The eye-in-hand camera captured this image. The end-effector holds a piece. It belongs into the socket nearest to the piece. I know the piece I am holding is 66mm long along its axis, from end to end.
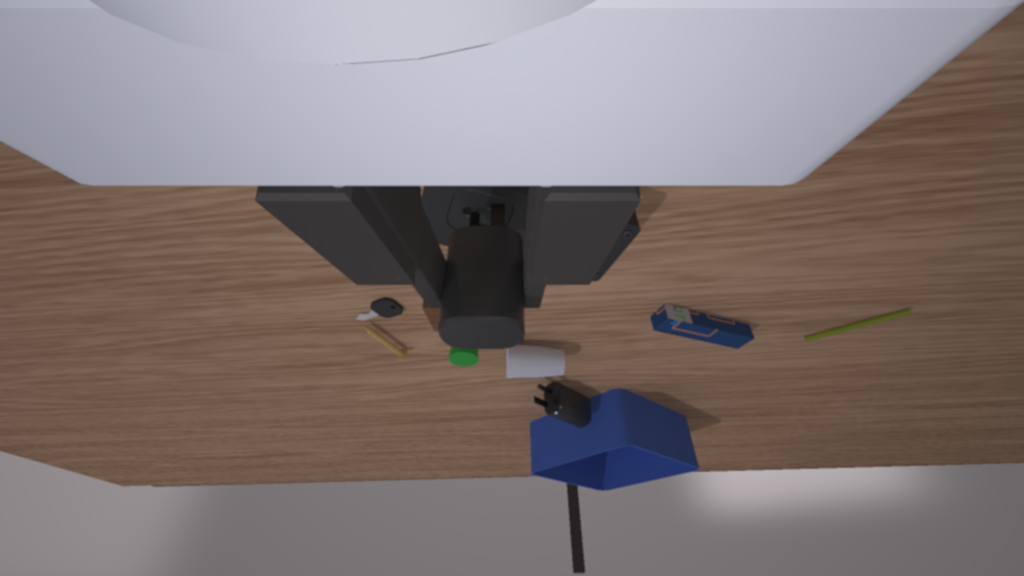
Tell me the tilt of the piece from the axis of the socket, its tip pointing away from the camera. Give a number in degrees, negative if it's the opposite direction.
0

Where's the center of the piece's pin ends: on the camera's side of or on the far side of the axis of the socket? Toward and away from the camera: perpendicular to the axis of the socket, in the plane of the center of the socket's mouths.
camera's side

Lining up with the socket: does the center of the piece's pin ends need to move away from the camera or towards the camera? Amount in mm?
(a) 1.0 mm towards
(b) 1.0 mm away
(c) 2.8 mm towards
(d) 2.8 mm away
d

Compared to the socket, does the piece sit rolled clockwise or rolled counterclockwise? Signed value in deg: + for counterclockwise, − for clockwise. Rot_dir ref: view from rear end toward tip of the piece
20

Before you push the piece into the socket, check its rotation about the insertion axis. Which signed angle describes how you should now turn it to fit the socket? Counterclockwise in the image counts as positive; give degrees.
-20°
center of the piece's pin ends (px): (487, 214)
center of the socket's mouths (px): (479, 214)
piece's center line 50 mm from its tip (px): (483, 300)
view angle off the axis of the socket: 42 deg
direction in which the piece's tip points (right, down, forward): [0.00, -0.79, 0.61]
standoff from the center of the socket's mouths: 2.4 mm
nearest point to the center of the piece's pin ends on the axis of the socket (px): (479, 218)
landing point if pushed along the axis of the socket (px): (487, 210)
